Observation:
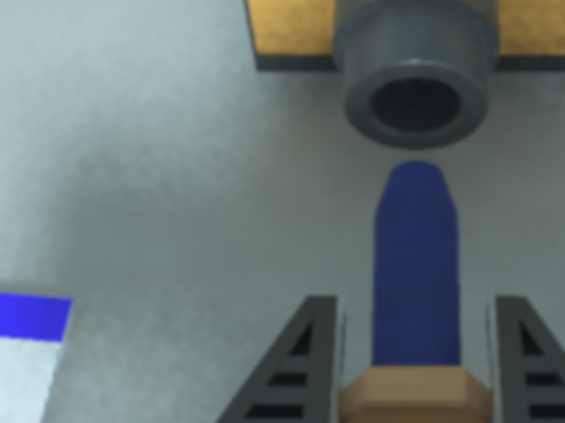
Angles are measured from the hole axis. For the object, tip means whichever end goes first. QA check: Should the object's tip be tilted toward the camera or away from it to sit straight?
The tip should be tilted 2° toward the camera.

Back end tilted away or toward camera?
toward

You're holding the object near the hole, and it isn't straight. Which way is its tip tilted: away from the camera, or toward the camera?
away

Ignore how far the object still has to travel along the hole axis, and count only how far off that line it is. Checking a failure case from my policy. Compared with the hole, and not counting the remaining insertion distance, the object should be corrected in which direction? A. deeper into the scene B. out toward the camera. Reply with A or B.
A

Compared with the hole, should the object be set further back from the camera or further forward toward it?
Further back
